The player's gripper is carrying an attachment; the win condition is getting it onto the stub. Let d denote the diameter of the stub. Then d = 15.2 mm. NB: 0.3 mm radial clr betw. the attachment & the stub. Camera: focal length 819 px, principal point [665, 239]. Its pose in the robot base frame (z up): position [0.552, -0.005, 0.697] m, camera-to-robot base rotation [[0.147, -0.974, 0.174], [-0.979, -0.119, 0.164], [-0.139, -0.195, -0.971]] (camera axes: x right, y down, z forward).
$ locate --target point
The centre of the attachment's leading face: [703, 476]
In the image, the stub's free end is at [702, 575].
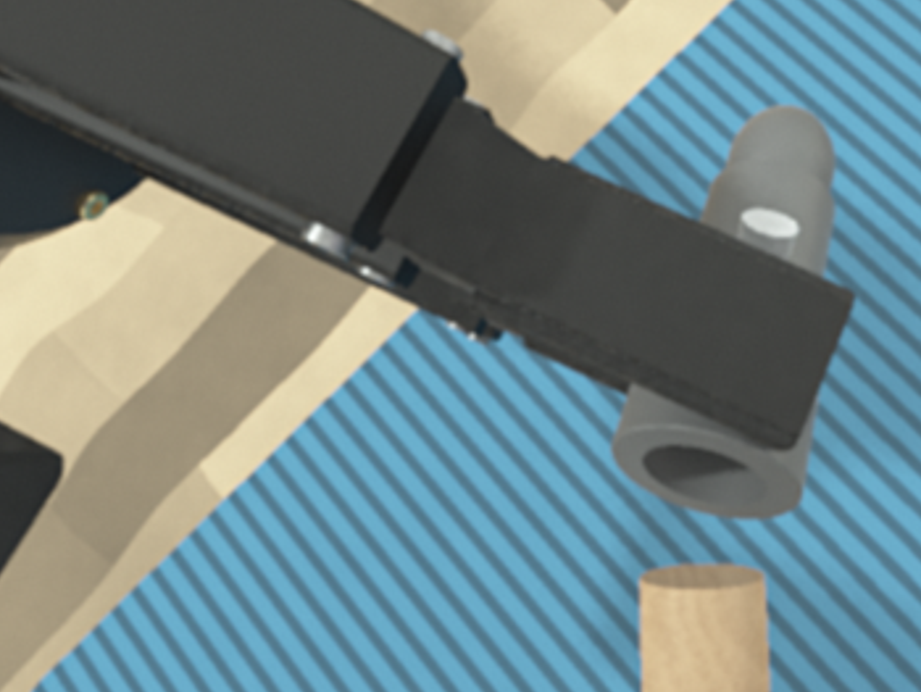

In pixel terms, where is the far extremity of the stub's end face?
[701, 563]

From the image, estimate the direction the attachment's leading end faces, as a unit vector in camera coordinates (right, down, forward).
[-0.26, 0.75, -0.61]

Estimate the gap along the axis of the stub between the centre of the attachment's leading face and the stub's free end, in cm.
1.2

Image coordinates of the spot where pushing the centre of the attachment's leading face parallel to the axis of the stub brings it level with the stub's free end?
[707, 578]

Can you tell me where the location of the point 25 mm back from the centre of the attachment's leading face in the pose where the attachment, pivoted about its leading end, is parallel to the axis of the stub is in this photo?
[697, 276]

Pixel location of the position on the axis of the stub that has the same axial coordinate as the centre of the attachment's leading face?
[698, 476]

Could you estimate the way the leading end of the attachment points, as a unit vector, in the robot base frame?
[-0.87, 0.06, 0.48]

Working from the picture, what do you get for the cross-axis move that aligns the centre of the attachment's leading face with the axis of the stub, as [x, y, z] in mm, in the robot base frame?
[-0.1, 0.7, -1.3]

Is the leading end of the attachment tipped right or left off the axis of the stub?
left

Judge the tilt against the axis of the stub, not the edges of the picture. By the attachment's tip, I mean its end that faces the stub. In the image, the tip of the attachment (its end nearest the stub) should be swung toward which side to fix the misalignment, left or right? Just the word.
right

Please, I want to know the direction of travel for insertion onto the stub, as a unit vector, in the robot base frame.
[-0.98, -0.17, 0.00]

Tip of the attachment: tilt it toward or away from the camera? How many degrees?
Away, 29°

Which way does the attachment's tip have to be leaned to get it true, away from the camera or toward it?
Away
